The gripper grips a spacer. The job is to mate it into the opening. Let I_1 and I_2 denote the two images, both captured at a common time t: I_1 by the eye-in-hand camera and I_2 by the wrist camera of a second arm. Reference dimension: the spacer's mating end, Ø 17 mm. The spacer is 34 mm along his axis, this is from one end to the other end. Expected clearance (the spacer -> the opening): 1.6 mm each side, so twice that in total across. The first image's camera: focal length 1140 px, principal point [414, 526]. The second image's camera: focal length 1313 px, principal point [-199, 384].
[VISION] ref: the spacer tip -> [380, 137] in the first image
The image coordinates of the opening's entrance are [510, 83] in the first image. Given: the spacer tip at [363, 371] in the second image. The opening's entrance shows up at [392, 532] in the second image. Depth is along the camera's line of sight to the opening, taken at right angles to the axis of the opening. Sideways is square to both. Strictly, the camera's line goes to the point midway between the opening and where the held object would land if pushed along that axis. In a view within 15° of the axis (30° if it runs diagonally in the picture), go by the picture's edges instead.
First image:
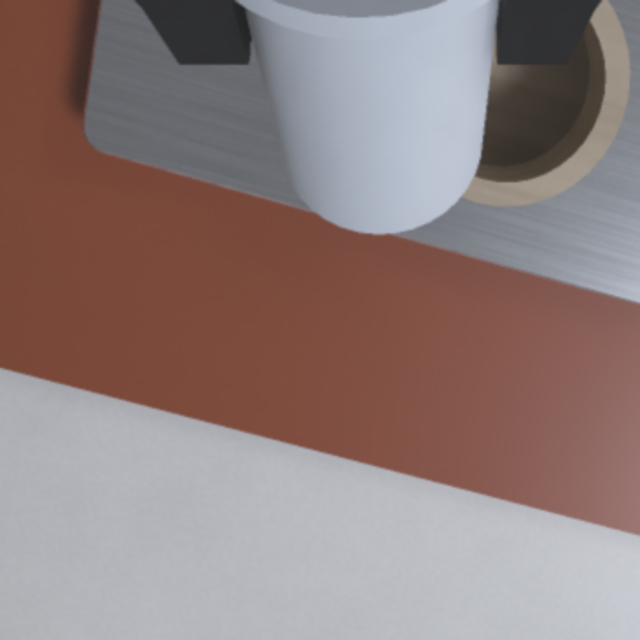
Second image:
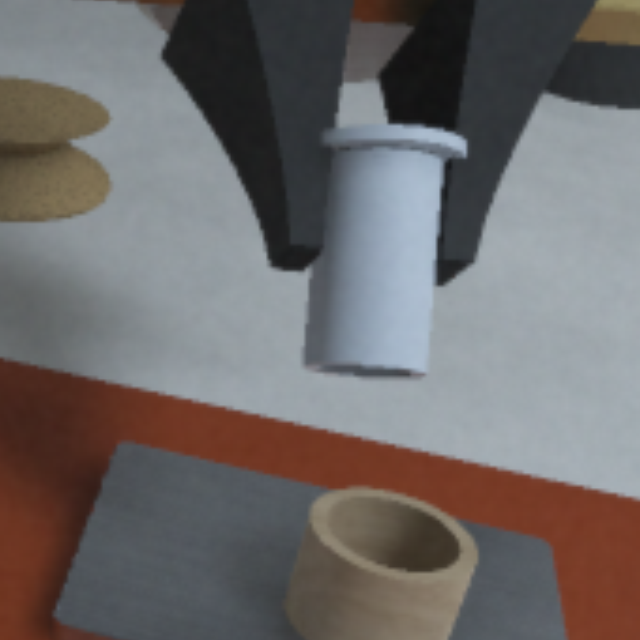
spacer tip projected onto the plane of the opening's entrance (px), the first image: [391, 107]
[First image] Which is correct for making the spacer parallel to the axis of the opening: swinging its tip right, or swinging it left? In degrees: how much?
right, 1 deg
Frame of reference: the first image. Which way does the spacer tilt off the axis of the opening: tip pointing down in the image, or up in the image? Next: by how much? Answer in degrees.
down, 34 deg
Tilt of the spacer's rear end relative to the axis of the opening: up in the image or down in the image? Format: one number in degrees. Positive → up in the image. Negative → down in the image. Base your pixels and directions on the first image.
+34
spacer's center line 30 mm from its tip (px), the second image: [379, 172]
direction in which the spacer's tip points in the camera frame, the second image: [-0.11, 0.99, -0.07]
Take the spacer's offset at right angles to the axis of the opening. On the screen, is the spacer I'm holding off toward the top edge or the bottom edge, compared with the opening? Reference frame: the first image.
bottom
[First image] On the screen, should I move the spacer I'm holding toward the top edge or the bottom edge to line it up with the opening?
top
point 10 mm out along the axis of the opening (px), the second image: [409, 481]
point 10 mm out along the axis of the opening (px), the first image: [516, 90]
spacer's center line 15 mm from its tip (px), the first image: [374, 30]
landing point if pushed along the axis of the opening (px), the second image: [315, 533]
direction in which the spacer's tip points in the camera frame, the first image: [0.00, 0.16, 0.99]
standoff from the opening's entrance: 29.7 mm
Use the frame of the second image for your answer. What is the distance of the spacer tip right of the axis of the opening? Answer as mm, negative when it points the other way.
-10.7
